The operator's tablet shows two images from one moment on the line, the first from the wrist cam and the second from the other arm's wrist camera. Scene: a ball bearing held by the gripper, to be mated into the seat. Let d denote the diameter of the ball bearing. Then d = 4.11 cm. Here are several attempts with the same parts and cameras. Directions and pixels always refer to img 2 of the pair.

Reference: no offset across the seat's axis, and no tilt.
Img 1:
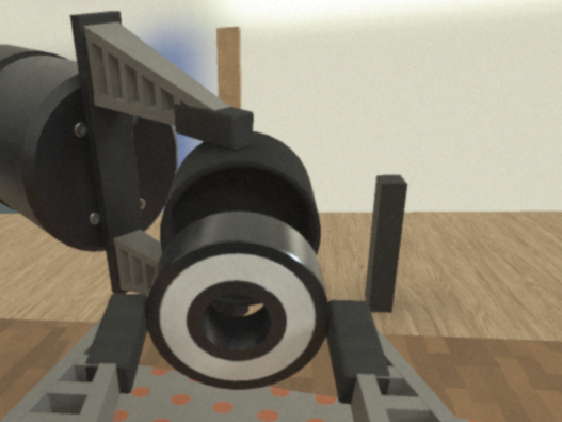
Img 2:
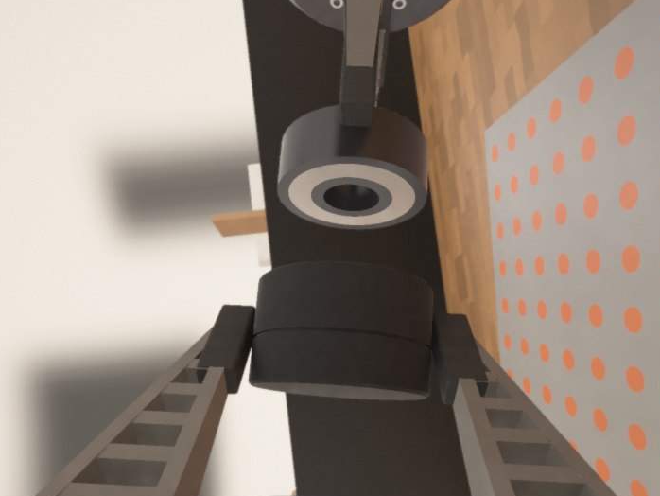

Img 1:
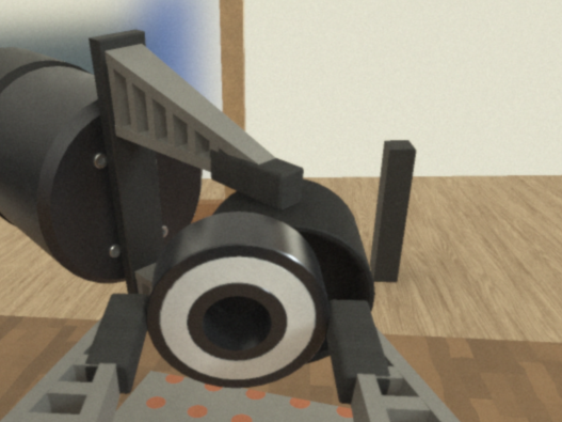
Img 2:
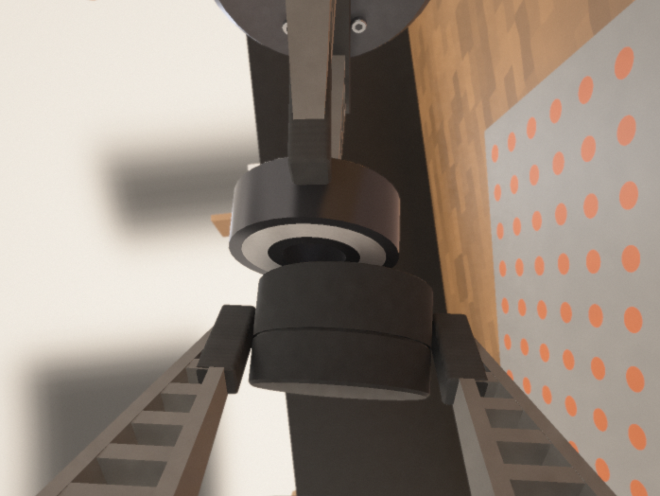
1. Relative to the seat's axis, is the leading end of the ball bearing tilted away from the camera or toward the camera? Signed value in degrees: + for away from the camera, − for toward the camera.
-2
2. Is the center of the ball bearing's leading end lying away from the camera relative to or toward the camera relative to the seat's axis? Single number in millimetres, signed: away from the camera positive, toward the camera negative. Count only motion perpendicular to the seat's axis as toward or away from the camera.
-12
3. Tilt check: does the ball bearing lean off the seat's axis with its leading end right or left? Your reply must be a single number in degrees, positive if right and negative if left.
1
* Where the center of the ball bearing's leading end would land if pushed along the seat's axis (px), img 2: [312, 274]

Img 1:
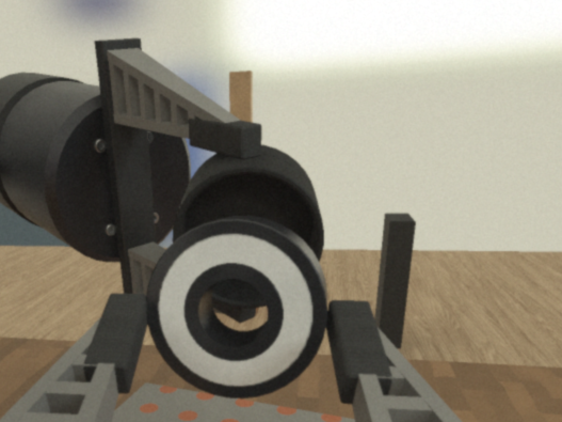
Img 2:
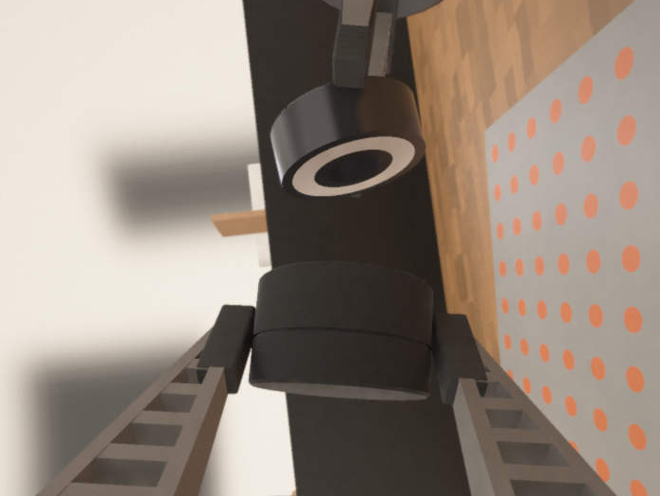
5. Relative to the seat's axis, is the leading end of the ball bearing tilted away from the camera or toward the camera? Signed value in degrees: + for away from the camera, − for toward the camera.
8
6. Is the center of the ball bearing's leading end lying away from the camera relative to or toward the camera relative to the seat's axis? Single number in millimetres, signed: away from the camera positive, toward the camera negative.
0
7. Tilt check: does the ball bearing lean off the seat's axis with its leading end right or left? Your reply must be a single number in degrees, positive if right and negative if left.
17
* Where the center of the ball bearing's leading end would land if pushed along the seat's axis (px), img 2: [345, 290]

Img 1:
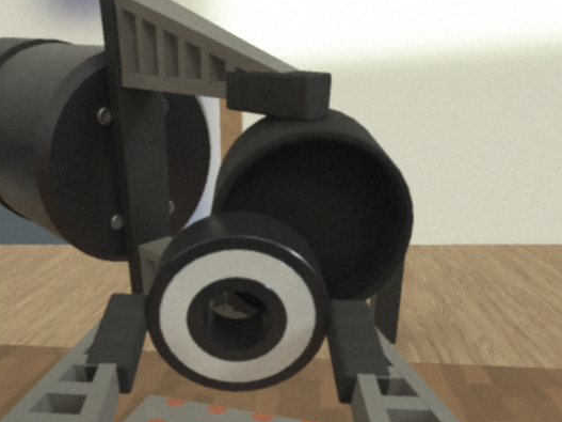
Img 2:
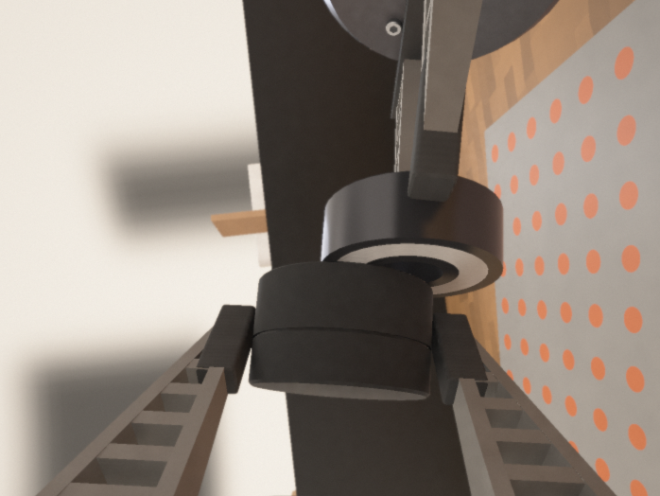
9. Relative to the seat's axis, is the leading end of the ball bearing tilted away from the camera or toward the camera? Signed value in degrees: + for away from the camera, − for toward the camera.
0
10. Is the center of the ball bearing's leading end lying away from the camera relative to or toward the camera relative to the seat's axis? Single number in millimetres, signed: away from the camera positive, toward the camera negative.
-15
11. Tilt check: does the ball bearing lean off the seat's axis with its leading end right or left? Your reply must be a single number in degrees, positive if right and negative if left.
0
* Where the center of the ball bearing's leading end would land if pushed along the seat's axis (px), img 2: [408, 274]

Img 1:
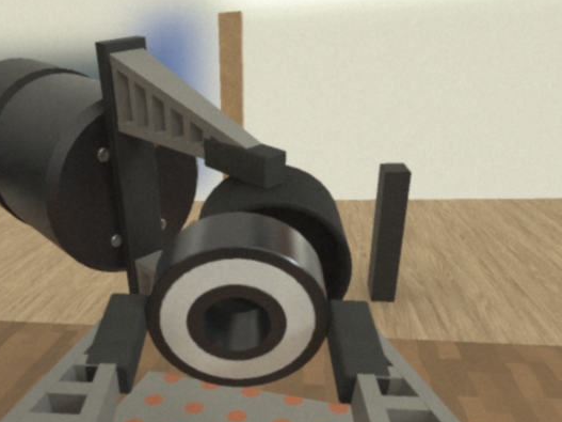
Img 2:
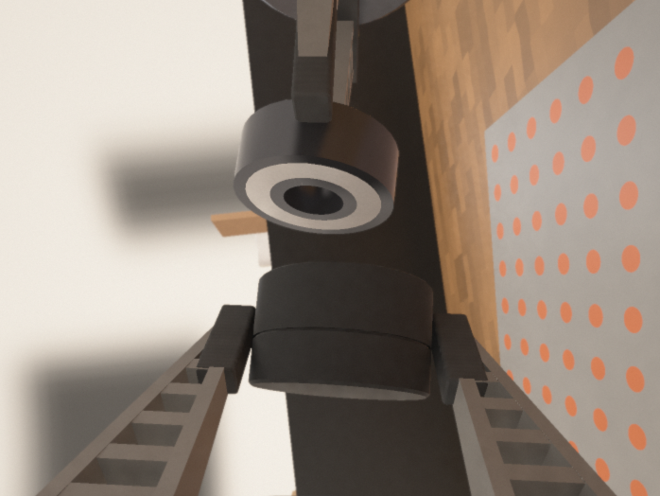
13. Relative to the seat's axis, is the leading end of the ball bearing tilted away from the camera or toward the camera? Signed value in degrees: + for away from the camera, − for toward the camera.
0
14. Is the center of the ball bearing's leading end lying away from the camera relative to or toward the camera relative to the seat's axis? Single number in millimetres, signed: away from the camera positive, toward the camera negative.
-8
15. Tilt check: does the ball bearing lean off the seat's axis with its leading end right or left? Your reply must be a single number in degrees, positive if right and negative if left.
-3
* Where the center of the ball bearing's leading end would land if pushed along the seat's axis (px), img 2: [306, 278]
